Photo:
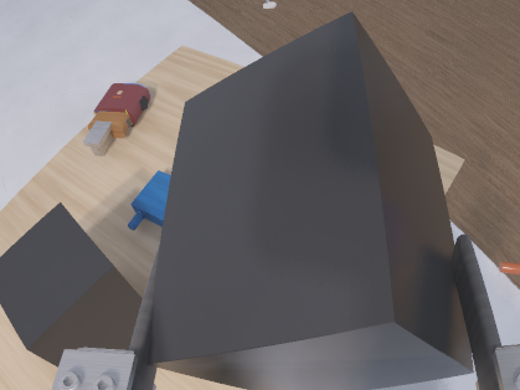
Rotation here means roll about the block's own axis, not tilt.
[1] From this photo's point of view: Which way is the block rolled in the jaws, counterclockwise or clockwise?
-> Counterclockwise
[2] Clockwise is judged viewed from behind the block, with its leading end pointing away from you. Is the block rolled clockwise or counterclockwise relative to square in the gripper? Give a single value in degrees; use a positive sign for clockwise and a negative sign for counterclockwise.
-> -30
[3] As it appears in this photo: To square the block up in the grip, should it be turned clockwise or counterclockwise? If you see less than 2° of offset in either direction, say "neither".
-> Clockwise
